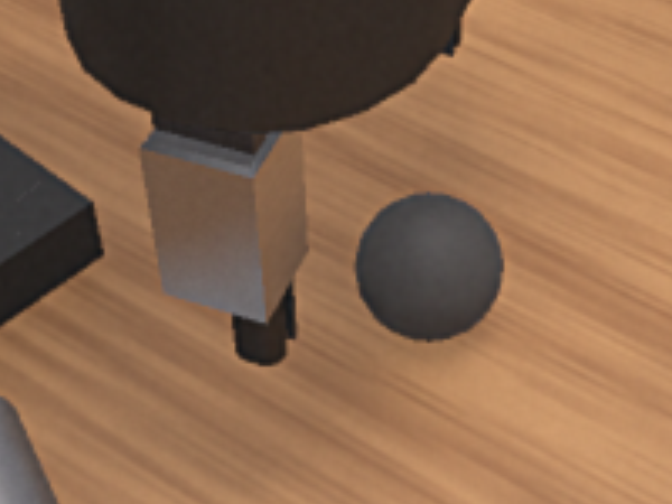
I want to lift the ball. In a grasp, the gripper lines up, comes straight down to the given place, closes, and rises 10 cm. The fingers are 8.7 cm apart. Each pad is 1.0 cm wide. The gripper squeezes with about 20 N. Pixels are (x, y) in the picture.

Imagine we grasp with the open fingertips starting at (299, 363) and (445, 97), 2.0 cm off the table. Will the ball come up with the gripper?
No
